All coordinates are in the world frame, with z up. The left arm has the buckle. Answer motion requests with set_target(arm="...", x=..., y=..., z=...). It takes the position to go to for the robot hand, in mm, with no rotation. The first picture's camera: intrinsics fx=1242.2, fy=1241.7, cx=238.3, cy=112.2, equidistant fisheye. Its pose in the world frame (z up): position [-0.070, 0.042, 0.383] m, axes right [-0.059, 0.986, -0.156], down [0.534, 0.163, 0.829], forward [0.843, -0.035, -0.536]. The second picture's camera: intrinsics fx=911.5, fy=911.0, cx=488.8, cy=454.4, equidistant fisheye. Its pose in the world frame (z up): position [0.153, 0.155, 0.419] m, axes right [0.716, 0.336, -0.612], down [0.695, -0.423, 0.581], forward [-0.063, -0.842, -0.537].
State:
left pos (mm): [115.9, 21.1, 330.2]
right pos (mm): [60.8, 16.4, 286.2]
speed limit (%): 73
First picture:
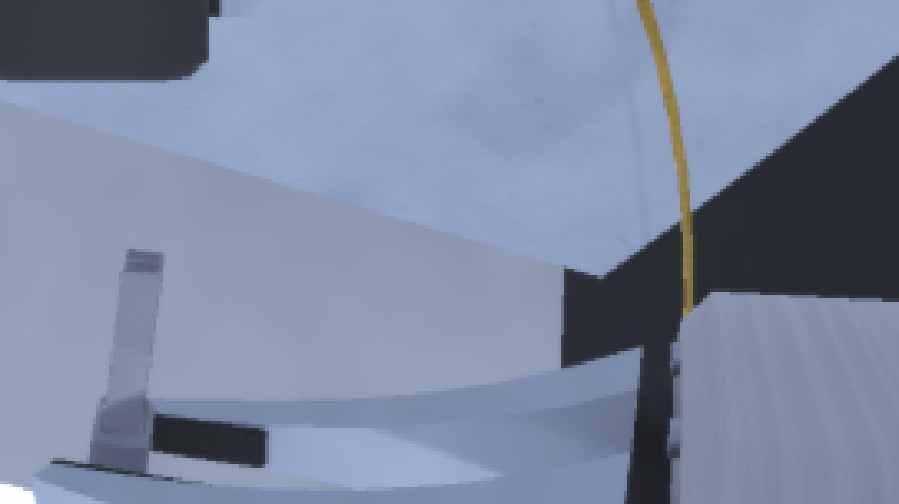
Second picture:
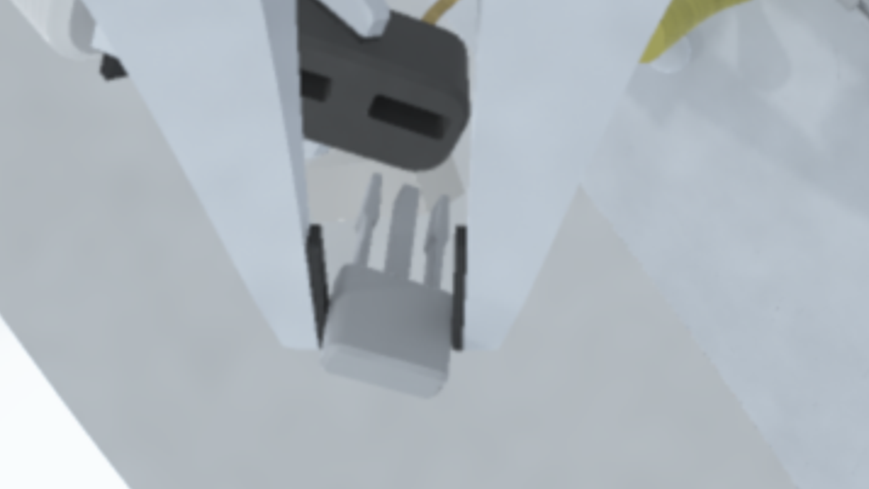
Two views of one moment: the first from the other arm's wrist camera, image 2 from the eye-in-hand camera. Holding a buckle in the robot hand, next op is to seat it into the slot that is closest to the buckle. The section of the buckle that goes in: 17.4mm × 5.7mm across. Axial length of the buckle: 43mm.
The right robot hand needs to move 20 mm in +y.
set_target(arm="right", x=60.8, y=36.4, z=286.2)
